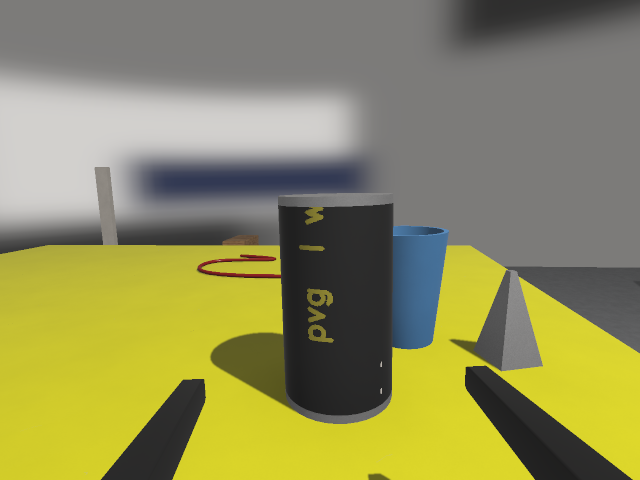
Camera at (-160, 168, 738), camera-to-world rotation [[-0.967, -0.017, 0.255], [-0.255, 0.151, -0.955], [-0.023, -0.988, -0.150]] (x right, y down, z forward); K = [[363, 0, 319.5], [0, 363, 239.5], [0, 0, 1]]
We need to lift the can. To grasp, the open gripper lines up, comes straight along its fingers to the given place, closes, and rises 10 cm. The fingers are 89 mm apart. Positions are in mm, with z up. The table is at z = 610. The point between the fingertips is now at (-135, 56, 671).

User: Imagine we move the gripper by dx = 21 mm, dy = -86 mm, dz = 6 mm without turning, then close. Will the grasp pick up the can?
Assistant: Yes
